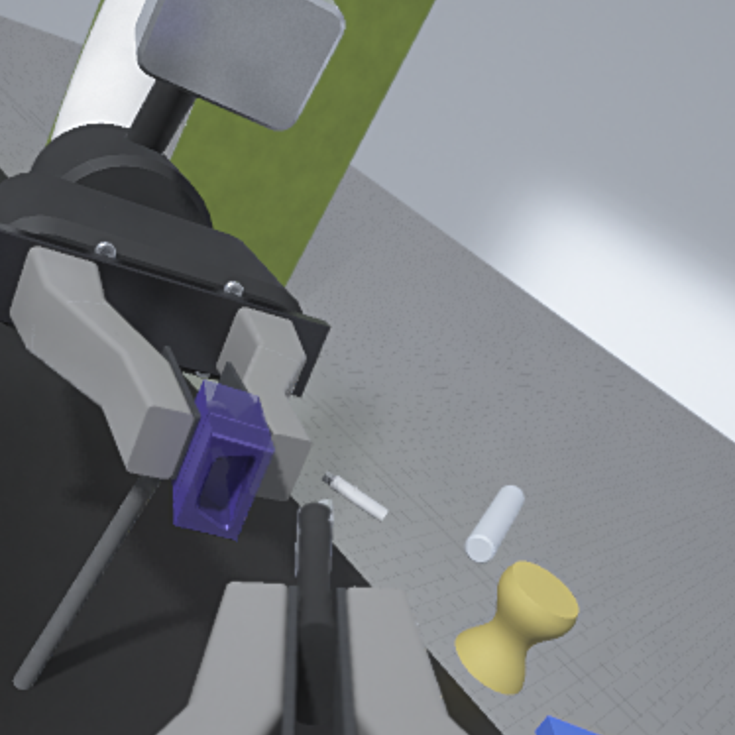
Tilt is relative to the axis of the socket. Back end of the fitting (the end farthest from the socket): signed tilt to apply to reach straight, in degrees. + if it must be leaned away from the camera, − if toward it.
5°
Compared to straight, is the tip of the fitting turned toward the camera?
No
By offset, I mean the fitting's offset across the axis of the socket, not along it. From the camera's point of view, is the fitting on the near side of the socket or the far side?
The far side.
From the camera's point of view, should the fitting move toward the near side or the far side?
Toward the near side.
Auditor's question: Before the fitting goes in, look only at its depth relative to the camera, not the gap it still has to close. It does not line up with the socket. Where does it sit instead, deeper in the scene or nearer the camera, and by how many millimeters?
Deeper in the scene, 11 mm
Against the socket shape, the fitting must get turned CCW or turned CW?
CW
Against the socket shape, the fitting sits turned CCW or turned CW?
CCW
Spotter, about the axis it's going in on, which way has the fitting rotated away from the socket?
Counterclockwise
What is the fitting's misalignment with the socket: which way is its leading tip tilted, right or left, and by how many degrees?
Right, 9 degrees
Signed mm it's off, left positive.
-13 mm
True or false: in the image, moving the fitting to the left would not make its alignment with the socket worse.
True
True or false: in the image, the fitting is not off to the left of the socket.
True
